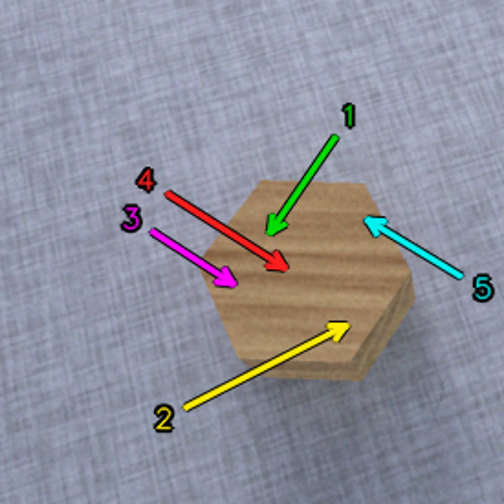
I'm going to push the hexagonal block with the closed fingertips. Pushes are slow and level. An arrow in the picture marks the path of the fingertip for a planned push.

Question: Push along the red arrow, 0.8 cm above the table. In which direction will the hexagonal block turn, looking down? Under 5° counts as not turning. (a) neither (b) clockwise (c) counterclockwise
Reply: a
